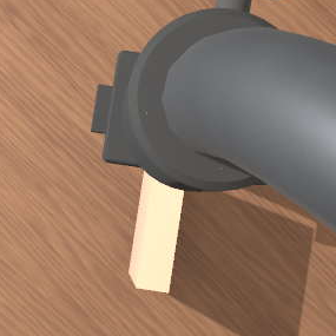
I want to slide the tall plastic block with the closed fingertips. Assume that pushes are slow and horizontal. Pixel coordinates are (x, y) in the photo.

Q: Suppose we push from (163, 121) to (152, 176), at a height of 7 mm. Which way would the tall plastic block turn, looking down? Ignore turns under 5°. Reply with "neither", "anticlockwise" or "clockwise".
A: neither
